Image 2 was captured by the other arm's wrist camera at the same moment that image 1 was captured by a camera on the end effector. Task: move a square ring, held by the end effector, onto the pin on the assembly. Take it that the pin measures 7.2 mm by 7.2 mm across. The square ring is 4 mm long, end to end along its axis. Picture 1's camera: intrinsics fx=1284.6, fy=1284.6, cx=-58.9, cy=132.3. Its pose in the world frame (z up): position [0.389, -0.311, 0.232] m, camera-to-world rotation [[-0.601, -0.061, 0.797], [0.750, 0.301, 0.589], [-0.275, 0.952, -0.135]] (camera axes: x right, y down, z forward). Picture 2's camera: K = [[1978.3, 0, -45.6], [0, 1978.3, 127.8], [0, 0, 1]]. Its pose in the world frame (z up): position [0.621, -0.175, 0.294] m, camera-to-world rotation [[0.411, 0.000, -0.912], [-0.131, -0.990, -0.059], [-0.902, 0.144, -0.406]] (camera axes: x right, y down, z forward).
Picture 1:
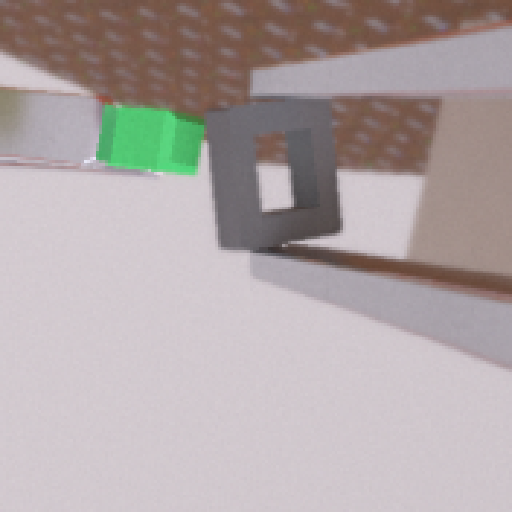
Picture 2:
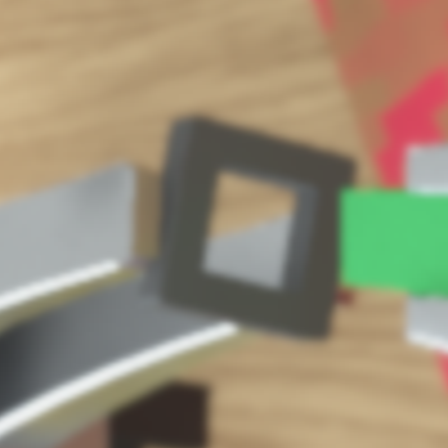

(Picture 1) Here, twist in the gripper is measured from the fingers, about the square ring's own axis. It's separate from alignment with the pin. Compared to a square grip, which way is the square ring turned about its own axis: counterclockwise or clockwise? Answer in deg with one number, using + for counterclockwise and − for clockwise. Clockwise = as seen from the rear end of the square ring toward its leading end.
4

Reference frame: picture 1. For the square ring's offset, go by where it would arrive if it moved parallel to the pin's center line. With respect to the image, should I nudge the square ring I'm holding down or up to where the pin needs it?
up

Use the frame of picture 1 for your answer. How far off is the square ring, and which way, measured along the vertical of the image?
2.5 mm toward the bottom

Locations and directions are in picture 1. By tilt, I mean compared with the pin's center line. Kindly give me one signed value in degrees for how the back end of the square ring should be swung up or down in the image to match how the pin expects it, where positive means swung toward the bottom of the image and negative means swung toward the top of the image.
+6°

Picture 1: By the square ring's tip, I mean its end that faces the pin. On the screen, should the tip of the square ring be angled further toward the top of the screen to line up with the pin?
Yes

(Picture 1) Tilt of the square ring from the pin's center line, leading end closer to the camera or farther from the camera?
farther

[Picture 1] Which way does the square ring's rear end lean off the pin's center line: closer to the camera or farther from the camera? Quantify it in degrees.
6 degrees closer

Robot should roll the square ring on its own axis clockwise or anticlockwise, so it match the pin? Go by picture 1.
clockwise

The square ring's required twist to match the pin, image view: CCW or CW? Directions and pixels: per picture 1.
CW
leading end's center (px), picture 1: x=260, y=172
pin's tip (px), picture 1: x=187, y=143
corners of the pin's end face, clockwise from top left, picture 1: x=176, y=119, x=204, y=126, x=198, y=167, x=169, y=161
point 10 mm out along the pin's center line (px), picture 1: x=252, y=149
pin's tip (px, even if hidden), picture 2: x=372, y=235
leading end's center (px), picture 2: x=261, y=228
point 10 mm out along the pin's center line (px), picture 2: x=298, y=229
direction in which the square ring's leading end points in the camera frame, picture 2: [0.32, -0.12, -0.94]
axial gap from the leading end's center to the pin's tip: 11.6 mm
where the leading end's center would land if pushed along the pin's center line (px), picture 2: x=345, y=235
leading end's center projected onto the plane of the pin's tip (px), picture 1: x=184, y=164
